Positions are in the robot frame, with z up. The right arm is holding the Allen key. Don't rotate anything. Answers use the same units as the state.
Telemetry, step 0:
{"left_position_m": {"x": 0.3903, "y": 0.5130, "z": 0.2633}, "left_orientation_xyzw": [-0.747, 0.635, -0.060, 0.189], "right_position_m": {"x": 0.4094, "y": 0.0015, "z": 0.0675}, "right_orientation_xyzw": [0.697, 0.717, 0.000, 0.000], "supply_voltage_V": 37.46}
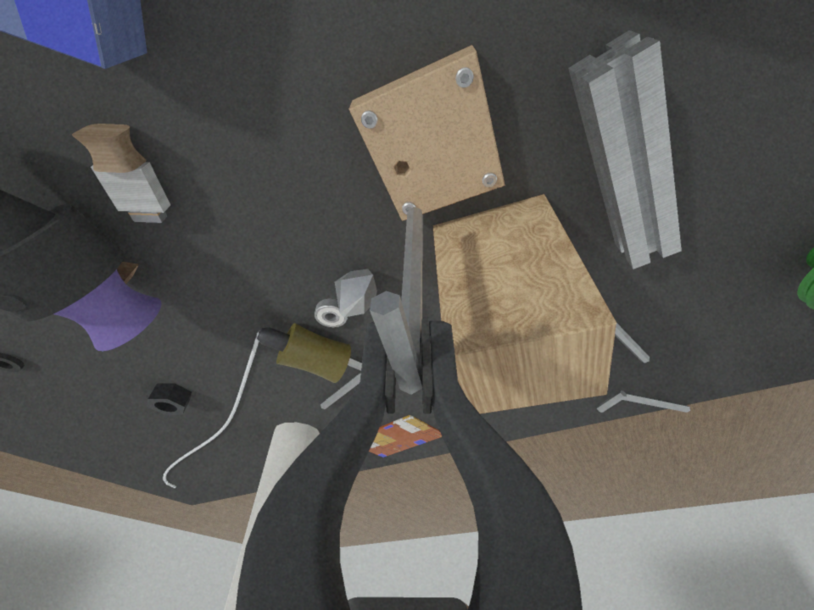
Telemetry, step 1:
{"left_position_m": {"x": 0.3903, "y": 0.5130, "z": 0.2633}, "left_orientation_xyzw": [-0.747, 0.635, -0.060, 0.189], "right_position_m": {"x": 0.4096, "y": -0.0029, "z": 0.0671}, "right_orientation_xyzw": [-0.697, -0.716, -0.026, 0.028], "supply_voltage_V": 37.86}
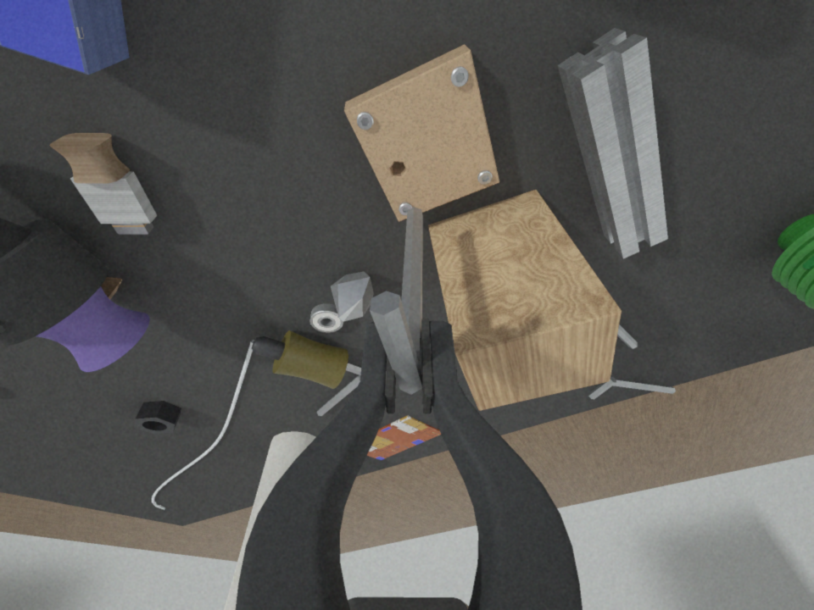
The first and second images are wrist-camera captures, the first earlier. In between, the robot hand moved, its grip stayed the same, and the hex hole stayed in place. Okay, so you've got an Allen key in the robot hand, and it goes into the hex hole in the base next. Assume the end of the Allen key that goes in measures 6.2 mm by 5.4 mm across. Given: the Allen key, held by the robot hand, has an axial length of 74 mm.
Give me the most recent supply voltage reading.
37.86 V
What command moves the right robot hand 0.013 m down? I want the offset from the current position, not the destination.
{"x": 0.0000, "y": 0.0000, "z": -0.0130}
